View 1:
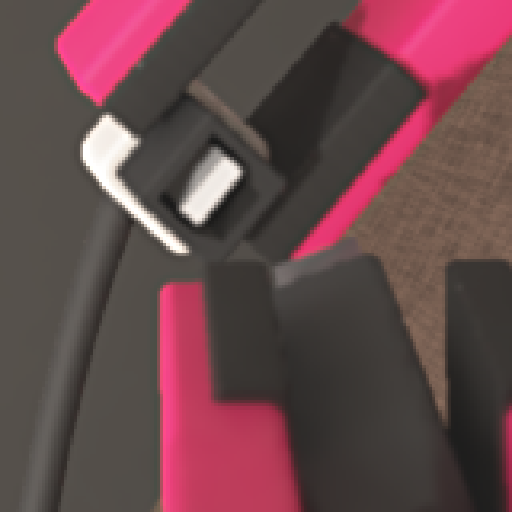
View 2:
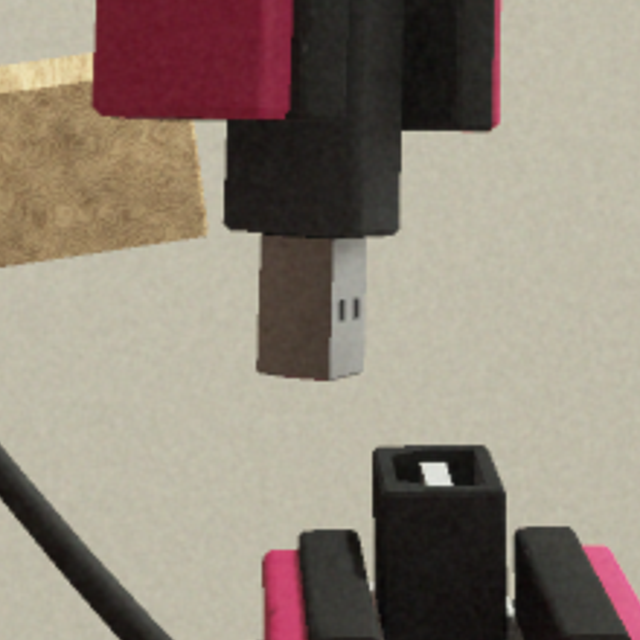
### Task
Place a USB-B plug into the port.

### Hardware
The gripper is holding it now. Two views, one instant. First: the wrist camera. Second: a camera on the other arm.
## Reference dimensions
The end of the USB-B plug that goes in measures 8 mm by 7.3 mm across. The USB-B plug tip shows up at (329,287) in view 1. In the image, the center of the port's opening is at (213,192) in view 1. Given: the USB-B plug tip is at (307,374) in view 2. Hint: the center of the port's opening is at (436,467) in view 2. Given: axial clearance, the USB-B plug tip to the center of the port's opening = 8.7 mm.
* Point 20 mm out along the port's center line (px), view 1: (264,242)
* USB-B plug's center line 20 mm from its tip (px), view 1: (354,381)
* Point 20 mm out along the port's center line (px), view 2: (433,240)
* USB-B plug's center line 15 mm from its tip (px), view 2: (312,198)
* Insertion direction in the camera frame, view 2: [0.02, 1.00, 0.05]
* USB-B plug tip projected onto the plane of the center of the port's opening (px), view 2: (309,472)
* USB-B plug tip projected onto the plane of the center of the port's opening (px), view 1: (303,263)
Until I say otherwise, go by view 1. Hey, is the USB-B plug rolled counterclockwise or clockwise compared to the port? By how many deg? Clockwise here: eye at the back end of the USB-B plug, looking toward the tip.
Clockwise, 25 degrees
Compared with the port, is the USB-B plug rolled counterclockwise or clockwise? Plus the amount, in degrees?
Clockwise, 25 degrees
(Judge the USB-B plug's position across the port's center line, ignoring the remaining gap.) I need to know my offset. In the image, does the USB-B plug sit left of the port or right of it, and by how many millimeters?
Right of it, 9 mm
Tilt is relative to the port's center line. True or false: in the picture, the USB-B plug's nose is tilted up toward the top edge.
True
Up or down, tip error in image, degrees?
Up 6°
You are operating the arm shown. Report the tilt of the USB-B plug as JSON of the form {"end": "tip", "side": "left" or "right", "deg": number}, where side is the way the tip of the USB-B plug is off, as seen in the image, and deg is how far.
{"end": "tip", "side": "right", "deg": 10}
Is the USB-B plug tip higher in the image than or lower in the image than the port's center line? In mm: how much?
Lower, 7 mm
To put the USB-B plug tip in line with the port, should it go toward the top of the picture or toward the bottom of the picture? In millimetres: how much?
Up, 7 mm
